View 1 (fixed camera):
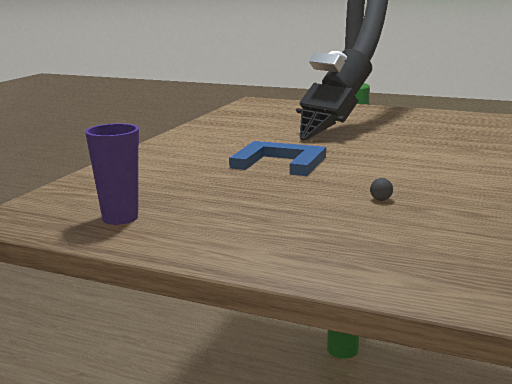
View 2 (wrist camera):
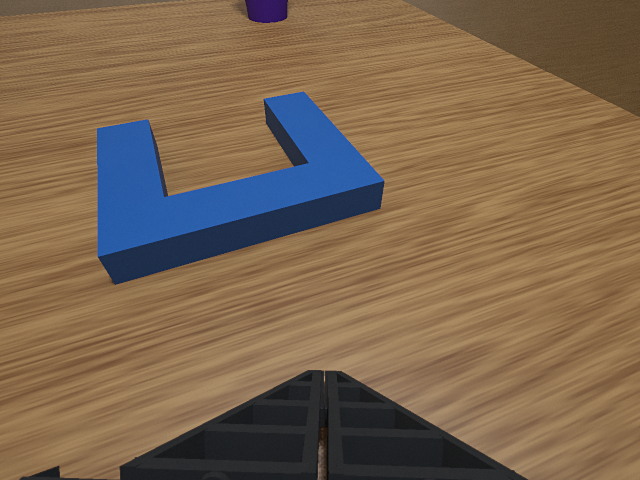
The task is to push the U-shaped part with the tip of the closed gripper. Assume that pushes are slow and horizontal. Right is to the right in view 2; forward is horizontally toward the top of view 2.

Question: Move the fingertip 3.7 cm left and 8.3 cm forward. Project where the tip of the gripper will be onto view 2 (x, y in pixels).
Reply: [246, 210]

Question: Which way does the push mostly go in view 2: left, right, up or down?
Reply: up

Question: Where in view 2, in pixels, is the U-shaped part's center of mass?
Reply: [235, 176]

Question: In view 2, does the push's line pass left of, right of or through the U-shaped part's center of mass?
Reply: Through it

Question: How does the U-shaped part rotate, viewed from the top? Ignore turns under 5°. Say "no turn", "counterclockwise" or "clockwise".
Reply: no turn

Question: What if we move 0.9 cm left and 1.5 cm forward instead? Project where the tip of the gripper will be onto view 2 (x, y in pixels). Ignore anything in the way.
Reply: [297, 337]

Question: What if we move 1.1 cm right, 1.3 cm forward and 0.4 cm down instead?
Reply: [355, 349]

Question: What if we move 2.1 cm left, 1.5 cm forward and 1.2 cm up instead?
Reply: [261, 317]

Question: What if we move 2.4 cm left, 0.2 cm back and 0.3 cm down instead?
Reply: [251, 389]
